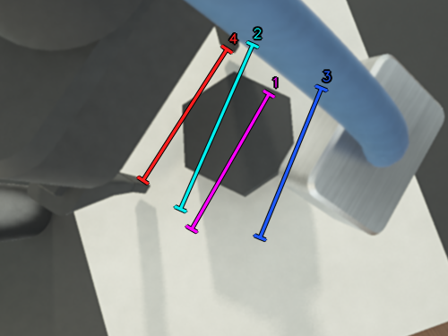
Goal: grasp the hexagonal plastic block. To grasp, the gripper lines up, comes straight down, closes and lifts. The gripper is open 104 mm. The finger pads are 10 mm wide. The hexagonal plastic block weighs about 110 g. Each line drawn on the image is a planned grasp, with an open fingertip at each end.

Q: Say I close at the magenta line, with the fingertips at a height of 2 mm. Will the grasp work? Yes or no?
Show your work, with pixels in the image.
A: Open fingertips: (191, 229) and (268, 93)
Way in: clear.
The fingers overlap it by 32 mm from their tips.
Width at the pads: 63 mm
Once gripped, the pads press on it head-on.
Weight: about 110 g
Center of mass: (240, 137), 1 mm horizontally from the middle of where it's gripped
The pads can hold that.
Answer: Yes
